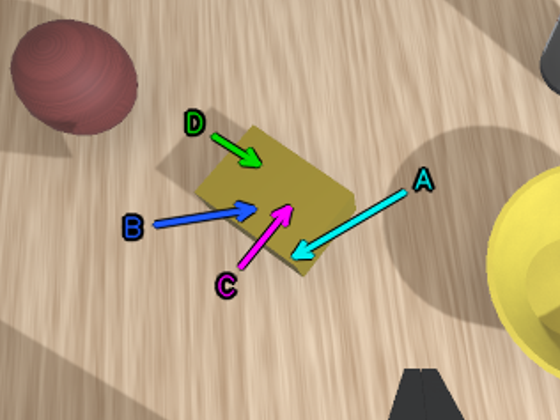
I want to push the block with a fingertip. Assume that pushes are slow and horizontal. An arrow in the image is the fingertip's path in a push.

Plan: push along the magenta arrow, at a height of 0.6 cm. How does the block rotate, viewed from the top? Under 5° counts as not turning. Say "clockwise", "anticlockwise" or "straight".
anticlockwise
